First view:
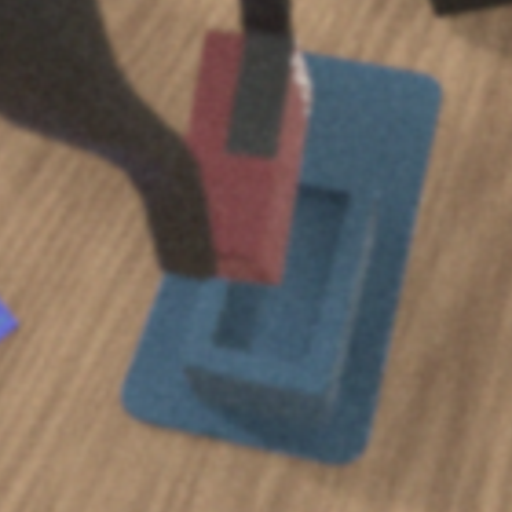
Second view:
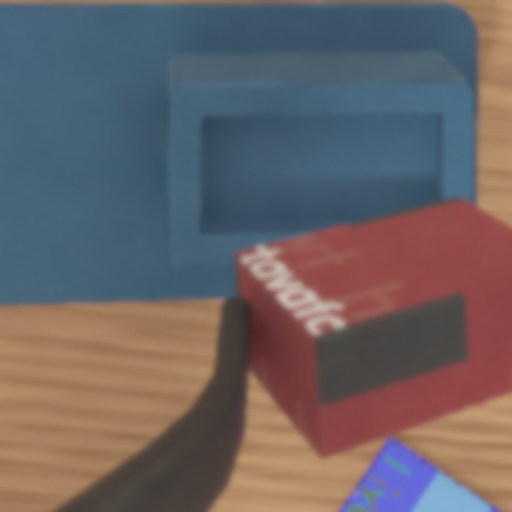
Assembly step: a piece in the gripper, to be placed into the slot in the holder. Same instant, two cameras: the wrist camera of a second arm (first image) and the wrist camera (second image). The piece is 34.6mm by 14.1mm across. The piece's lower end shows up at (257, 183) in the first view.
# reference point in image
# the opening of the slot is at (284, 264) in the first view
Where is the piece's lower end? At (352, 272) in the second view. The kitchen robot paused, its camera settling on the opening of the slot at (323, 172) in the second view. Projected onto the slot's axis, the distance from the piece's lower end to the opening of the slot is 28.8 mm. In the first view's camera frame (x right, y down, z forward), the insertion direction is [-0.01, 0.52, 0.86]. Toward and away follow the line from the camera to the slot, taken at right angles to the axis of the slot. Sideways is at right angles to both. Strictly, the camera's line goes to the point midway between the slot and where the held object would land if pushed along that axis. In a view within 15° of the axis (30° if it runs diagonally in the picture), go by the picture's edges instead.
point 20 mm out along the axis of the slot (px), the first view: (278, 213)
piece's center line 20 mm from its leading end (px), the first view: (236, 150)
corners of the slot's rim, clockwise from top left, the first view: (264, 175), (352, 192), (306, 365), (209, 344)
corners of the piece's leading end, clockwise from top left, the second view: (237, 254), (452, 200), (456, 288), (242, 350)
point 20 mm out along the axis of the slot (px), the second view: (342, 222)
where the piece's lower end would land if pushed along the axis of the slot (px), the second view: (322, 193)
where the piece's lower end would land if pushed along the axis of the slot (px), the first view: (268, 261)

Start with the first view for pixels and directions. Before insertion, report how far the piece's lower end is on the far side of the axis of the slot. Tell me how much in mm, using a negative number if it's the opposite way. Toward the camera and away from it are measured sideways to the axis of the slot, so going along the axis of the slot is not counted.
1.2

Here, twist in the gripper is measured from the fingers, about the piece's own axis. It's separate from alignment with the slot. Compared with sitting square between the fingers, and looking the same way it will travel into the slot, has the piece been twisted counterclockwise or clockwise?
counterclockwise

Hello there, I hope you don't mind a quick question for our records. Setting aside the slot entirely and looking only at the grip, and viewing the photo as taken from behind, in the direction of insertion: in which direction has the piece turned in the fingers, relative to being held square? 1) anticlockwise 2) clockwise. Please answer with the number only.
1

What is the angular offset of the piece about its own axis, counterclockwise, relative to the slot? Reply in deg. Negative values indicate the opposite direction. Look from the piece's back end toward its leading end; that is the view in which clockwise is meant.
4

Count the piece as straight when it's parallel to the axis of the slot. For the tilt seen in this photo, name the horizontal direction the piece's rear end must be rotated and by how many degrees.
Right, 6°

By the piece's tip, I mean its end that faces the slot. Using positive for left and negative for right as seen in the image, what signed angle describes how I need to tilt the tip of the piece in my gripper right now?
6°

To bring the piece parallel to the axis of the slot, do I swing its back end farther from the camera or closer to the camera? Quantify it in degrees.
farther, 18 deg
